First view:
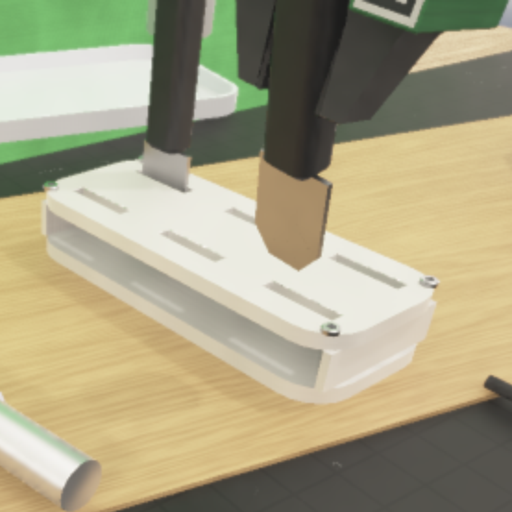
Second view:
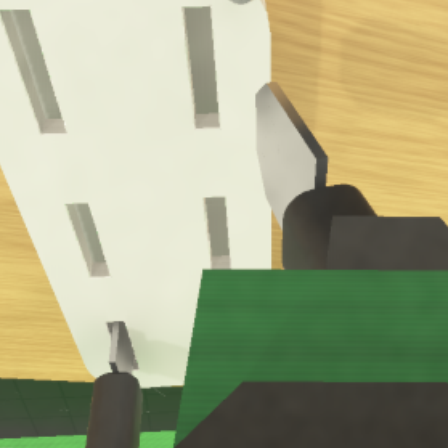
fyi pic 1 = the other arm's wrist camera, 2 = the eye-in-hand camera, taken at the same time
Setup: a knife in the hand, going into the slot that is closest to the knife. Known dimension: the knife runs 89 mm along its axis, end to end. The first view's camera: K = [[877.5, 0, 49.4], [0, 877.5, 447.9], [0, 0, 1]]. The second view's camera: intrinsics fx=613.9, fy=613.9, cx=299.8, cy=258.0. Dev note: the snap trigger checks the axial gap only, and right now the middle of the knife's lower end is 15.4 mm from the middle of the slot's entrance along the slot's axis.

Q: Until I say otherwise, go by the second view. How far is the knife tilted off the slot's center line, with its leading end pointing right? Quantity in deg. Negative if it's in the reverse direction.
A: -13
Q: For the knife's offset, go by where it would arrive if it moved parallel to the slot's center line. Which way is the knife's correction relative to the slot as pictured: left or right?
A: Left
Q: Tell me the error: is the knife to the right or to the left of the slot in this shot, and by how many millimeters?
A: To the right, 10.3 millimeters
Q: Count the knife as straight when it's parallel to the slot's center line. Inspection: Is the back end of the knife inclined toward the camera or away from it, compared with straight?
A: The back end is inclined 6° toward the camera.
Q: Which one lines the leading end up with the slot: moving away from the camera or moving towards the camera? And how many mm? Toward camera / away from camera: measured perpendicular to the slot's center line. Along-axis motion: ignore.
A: Towards, 1.3 mm
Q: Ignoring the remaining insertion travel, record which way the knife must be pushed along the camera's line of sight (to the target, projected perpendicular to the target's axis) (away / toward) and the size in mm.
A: Toward, 1.3 mm
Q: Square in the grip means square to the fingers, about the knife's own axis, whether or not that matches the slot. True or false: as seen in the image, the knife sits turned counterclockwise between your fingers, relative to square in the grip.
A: False
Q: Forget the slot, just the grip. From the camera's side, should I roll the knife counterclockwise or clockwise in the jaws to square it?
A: counterclockwise
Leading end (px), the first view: [284, 261]
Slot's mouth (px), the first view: [301, 299]
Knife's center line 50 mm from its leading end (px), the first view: [303, 102]
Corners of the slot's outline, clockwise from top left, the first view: [261, 285], [273, 280], [342, 315], [331, 320]
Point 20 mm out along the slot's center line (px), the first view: [314, 239]
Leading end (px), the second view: [258, 122]
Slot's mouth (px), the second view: [202, 73]
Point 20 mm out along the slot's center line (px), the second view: [202, 133]
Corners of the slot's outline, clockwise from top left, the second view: [182, 7], [210, 7], [219, 128], [195, 129]
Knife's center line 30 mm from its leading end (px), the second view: [313, 216]
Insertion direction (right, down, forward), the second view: [-0.11, -0.74, 0.66]
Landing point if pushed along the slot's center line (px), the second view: [253, 77]
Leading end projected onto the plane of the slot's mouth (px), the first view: [275, 307]
